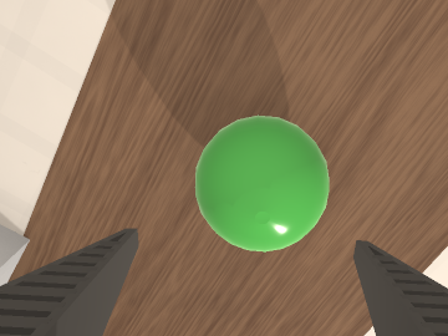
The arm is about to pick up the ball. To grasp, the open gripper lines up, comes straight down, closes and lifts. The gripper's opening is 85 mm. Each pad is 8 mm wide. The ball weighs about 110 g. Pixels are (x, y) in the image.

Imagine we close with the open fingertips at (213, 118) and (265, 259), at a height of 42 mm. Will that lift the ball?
Yes.
